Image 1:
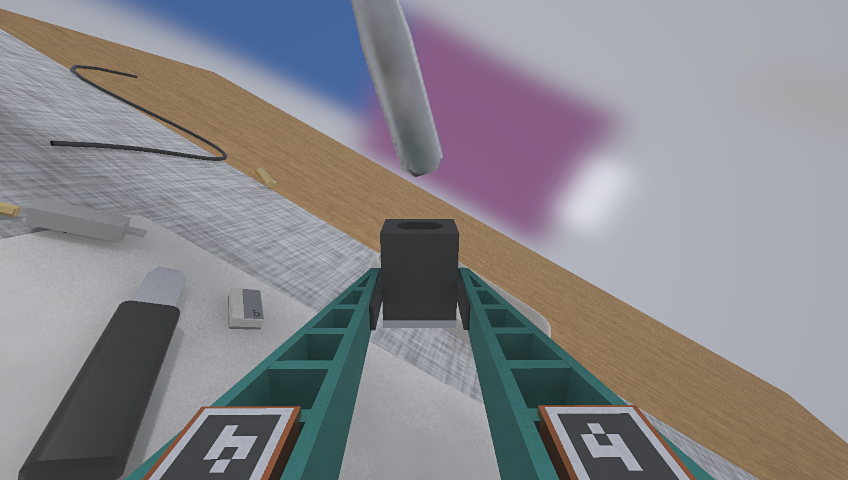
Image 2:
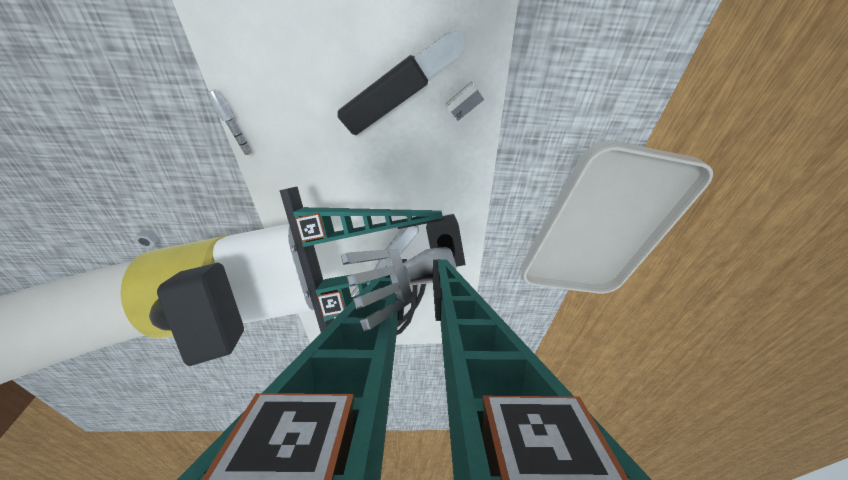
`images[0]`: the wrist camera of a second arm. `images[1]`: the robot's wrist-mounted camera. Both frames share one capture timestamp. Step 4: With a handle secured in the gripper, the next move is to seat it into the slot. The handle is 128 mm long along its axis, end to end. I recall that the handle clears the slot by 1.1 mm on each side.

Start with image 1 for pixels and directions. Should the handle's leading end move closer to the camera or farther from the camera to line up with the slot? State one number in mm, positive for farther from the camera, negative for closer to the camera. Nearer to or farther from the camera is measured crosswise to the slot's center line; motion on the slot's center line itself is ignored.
0.4
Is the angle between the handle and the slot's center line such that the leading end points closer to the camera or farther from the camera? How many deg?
11° farther
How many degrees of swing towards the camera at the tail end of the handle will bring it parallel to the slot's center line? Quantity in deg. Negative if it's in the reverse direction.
-11
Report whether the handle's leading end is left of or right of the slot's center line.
right
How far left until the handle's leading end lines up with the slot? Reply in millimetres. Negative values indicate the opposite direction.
2.1
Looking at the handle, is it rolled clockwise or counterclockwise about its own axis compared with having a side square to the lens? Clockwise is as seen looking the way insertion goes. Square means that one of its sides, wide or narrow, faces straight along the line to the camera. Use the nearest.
counterclockwise
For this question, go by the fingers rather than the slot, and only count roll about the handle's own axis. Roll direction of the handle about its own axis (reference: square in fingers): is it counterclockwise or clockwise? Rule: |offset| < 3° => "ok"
counterclockwise
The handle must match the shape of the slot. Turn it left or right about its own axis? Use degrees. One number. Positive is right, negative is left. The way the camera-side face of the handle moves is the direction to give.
-9
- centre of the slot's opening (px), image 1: (419, 225)
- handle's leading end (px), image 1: (425, 172)
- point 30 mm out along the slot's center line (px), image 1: (419, 147)
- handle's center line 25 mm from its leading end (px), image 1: (405, 104)
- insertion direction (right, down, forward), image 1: [0.00, 0.96, 0.28]
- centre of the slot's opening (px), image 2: (446, 247)
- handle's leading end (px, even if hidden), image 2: (448, 260)
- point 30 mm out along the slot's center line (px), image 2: (449, 261)
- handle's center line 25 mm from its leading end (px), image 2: (440, 262)
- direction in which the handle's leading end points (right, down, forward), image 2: [0.25, 0.02, 0.97]
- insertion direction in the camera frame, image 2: [0.01, -0.22, 0.97]
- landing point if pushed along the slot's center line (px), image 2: (446, 250)
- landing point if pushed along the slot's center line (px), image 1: (424, 225)
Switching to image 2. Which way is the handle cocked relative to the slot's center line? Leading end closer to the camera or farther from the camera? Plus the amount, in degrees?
17° farther
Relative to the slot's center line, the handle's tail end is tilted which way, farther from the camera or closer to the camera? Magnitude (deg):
17° closer
